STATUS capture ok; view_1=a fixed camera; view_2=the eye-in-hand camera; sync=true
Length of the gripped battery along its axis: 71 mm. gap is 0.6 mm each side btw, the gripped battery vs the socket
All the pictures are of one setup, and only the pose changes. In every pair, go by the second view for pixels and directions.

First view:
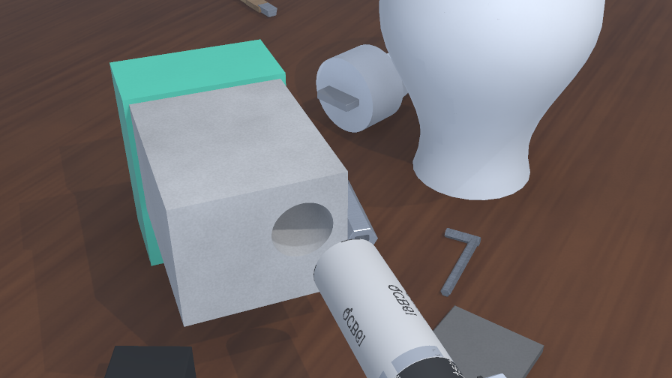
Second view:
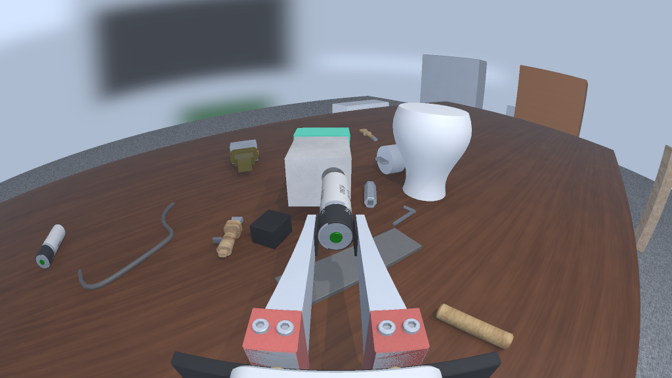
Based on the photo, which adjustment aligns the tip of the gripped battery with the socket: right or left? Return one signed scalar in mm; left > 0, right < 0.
1.6
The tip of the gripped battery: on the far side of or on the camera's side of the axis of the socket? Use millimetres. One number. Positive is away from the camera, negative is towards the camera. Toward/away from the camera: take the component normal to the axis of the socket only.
-11.1
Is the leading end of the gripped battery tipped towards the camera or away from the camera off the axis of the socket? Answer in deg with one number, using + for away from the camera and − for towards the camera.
-0.7
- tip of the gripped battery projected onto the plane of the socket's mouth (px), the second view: (335,167)

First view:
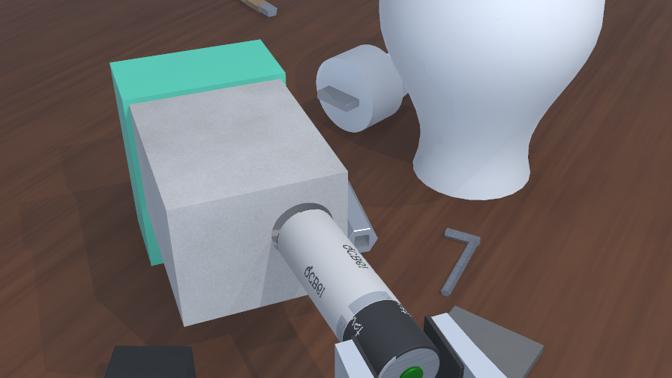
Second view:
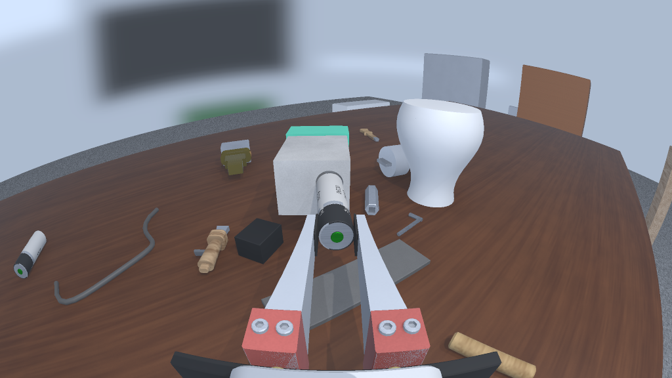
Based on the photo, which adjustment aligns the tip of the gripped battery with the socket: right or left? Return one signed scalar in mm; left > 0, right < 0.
0.0
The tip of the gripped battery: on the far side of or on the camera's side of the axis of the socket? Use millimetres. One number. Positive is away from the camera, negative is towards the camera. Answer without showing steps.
0.2
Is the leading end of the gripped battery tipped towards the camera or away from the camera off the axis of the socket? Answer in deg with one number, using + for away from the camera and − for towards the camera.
0.5
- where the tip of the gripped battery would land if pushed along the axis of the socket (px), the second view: (329,183)

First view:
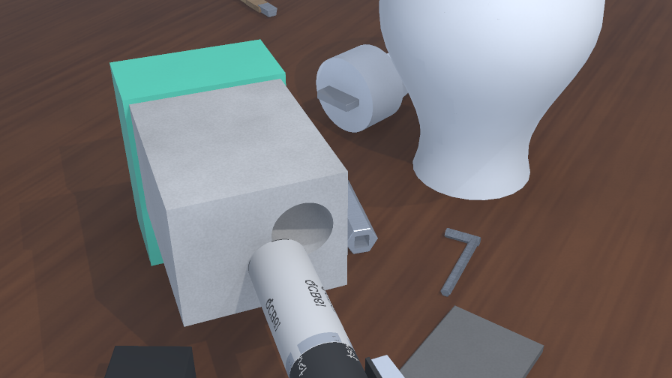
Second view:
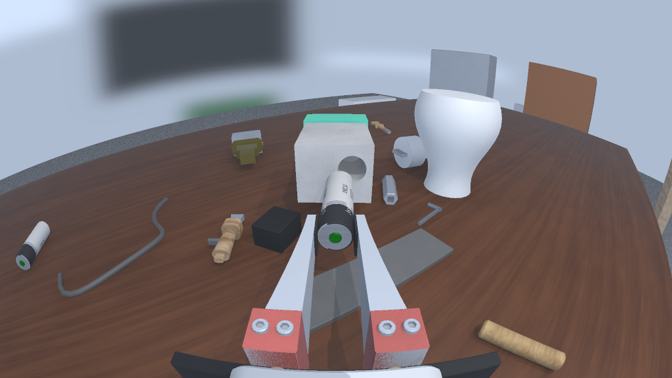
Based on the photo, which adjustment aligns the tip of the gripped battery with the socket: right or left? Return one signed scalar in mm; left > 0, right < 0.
-10.2
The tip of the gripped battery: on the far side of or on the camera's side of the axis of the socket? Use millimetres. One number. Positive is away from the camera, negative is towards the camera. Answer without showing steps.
10.5
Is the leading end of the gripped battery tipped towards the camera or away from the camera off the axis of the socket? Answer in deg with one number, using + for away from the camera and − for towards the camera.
-1.3
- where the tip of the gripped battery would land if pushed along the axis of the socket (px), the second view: (339,182)

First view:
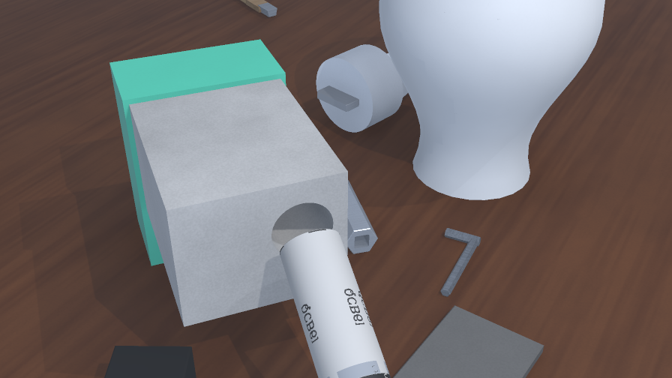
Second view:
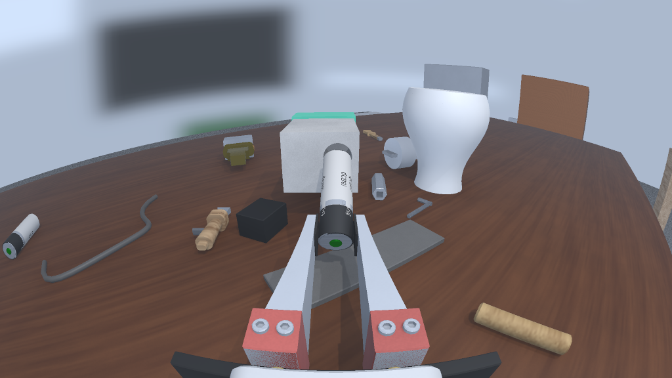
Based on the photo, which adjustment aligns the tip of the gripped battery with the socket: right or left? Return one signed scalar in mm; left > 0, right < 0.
-0.3
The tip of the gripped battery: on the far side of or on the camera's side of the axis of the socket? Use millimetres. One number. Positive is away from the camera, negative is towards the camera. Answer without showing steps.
0.1
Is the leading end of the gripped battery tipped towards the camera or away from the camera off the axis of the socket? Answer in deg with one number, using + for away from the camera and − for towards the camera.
-26.4
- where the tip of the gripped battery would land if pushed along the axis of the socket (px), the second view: (337,157)

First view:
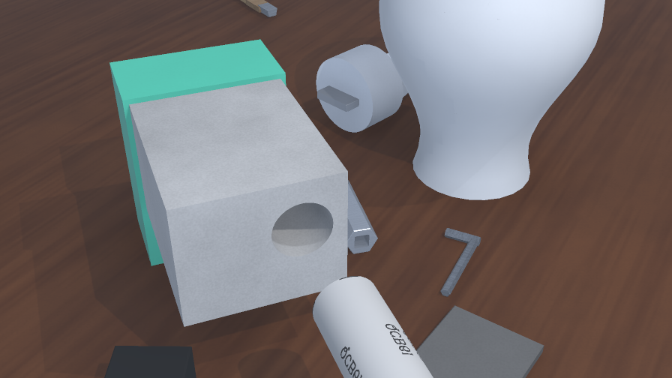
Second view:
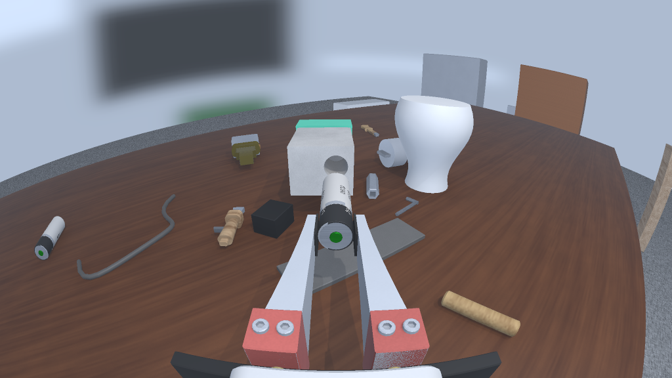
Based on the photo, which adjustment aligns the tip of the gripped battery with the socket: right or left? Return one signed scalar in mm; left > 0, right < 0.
0.0
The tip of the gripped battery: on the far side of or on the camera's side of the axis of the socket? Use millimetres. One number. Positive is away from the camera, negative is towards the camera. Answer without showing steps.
0.0
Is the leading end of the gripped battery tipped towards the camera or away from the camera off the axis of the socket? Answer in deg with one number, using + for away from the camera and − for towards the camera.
0.0
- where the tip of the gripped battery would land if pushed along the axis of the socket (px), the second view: (336,166)
